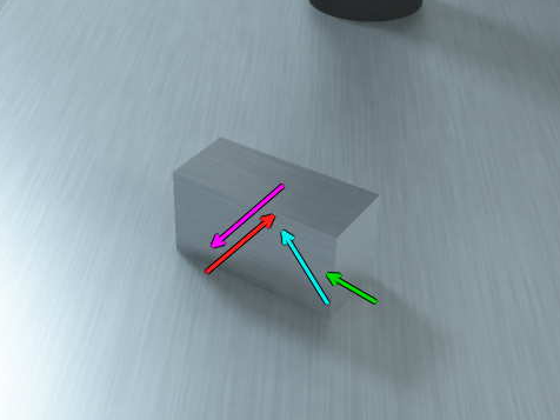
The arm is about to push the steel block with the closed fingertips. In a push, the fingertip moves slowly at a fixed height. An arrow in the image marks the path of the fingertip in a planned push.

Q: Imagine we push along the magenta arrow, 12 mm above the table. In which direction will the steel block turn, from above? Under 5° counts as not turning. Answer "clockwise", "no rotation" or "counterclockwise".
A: counterclockwise
